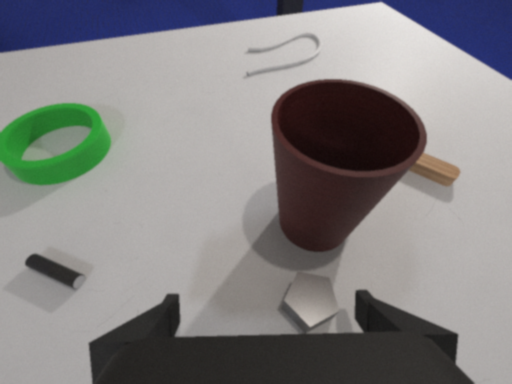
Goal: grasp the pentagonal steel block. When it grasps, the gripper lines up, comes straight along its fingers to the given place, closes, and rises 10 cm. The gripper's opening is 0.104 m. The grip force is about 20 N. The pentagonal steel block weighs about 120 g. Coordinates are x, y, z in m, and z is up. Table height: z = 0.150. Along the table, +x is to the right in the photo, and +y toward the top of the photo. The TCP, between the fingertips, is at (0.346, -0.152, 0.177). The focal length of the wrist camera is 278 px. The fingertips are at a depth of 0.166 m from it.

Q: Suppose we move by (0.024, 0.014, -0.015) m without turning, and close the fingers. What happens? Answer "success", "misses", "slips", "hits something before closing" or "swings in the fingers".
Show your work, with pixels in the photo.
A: Open fingertips: (223, 292) and (378, 289)
Their height above the table: 0.012 m
Way in: clear.
The fingers overlap it by 0.018 m from their tips.
Width at the pads: 0.032 m
Once gripped, the pads press on it head-on.
Weight: about 120 g
Center of mass: (309, 301)
The pads can hold that.
Answer: success
